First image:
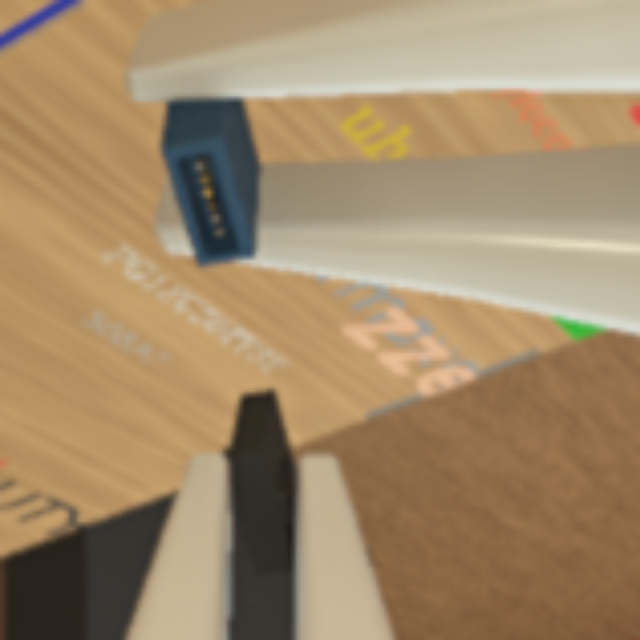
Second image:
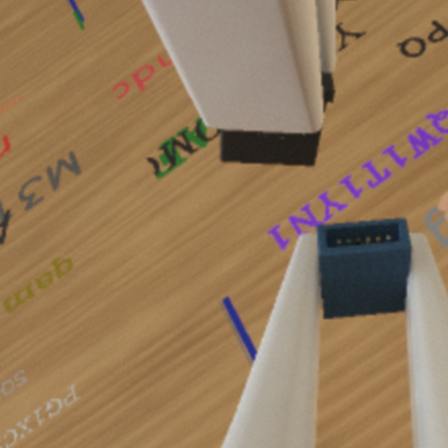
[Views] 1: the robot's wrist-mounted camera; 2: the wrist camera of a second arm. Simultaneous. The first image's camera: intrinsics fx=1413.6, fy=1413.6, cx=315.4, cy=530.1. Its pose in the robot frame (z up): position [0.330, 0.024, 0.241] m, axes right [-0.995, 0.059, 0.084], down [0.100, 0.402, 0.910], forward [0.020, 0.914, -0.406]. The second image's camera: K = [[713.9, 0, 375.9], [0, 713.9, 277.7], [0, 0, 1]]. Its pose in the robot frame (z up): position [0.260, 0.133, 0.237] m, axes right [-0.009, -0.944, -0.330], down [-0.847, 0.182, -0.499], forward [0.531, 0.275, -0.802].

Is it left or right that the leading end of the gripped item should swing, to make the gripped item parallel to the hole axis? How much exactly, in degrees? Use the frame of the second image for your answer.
10.8° right
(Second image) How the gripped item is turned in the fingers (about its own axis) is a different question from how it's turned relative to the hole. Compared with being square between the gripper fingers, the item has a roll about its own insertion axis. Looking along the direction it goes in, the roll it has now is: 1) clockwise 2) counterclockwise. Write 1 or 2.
2
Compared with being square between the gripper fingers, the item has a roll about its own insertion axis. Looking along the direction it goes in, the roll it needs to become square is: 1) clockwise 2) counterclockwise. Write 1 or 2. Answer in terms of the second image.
1
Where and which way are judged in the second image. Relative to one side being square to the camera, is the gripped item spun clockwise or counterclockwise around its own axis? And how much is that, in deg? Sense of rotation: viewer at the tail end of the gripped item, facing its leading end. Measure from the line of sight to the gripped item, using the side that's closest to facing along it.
7.9° counterclockwise
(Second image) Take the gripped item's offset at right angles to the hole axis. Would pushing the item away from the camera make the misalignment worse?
No
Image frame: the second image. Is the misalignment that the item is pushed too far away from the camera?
No
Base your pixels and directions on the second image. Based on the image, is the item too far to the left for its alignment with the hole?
Yes
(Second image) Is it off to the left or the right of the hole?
left
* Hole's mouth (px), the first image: (209, 206)
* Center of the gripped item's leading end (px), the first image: (271, 442)
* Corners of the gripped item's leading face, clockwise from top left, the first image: (239, 393), (275, 387), (302, 490), (268, 495)
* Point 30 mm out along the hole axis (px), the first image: (195, 352)
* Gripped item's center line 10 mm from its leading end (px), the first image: (264, 488)
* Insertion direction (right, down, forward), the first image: [0.00, -0.72, 0.70]
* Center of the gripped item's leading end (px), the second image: (267, 155)
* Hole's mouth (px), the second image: (363, 235)
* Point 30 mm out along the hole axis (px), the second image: (364, 121)
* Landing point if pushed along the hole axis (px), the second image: (283, 263)
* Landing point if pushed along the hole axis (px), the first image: (276, 300)
